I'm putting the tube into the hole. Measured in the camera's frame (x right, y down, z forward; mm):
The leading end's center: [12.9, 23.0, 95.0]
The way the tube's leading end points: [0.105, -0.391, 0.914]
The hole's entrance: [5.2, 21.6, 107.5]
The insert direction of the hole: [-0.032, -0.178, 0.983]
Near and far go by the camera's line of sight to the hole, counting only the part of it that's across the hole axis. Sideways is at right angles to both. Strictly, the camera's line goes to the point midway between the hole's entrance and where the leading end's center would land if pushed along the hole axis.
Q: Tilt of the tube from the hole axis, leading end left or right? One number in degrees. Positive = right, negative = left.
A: 11

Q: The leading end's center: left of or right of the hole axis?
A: Right

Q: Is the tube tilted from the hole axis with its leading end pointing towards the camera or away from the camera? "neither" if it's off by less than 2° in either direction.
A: Towards
